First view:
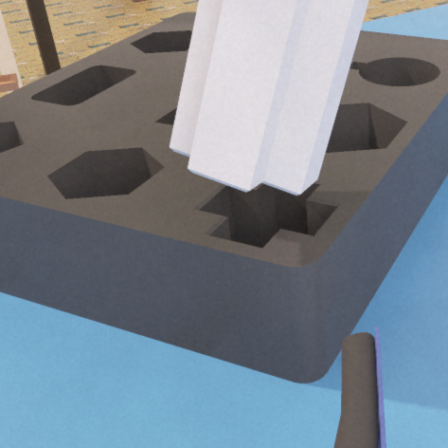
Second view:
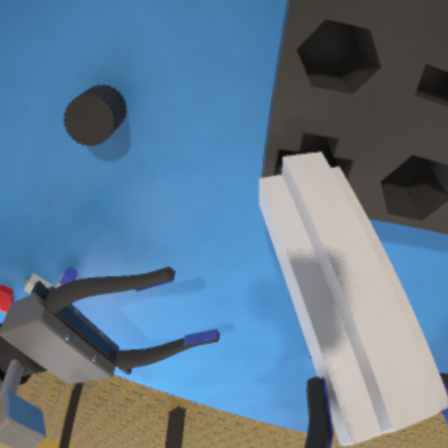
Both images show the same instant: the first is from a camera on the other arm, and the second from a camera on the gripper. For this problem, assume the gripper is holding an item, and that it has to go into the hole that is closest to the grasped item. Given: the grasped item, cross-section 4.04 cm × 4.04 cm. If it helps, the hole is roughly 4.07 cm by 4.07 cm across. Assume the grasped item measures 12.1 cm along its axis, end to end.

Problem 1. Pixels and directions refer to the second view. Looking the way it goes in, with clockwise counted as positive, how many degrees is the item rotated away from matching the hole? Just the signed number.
-8
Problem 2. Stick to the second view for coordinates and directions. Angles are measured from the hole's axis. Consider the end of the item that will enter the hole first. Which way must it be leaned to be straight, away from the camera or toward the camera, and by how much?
Away from the camera, 17°
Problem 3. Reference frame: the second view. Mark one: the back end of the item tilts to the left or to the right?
right
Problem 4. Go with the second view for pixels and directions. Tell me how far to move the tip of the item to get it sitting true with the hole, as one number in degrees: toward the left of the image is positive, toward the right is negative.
-13°
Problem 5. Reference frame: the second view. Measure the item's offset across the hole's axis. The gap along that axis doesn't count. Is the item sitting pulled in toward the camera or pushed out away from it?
Pulled in toward the camera, 3.5 mm.
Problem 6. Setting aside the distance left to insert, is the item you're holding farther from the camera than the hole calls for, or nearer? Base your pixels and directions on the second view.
Nearer
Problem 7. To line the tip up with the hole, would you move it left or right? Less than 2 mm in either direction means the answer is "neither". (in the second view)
right
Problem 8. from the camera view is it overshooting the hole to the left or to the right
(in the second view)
to the left
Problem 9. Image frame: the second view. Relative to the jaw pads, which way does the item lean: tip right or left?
left
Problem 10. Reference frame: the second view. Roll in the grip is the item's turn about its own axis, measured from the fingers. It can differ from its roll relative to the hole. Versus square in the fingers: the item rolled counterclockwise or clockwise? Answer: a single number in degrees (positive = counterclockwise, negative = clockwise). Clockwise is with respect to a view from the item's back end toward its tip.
-2
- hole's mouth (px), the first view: x=267, y=206
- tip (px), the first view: x=244, y=167
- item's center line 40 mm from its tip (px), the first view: x=277, y=32
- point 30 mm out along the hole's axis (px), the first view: x=259, y=119
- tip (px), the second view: x=298, y=183
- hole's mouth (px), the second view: x=313, y=169
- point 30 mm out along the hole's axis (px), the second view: x=319, y=198
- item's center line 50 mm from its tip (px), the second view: x=334, y=264
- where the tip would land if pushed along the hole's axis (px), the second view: x=296, y=166
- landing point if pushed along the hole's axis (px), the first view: x=251, y=221
